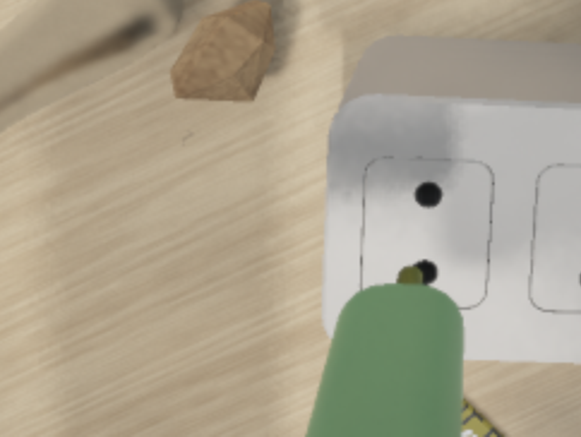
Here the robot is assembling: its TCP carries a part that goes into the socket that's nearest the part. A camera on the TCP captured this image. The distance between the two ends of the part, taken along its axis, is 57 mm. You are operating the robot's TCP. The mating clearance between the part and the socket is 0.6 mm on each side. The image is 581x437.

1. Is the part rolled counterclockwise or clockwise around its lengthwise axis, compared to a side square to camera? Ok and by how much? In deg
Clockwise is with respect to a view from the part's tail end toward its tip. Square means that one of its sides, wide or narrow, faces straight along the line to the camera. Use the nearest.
Counterclockwise, 4.5°

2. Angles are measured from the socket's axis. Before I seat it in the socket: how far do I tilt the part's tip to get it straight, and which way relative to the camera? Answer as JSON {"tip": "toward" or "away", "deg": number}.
{"tip": "toward", "deg": 3.7}

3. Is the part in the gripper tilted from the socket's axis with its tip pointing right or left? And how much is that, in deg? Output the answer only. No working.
Left, 0.8°

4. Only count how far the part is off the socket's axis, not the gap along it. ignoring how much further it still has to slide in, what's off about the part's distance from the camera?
it's too close

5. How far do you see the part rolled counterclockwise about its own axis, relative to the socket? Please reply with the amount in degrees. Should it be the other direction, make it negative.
0.0

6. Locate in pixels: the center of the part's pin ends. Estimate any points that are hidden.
(407, 329)

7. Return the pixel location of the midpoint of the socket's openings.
(426, 234)

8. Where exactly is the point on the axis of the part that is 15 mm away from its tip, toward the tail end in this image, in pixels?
(397, 401)

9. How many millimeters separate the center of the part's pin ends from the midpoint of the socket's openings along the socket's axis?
38 mm

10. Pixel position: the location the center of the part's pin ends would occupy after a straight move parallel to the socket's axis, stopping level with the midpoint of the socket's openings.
(427, 195)

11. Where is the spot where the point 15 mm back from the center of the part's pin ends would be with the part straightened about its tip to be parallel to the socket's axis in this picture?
(394, 407)

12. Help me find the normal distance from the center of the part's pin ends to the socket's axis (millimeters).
9 mm
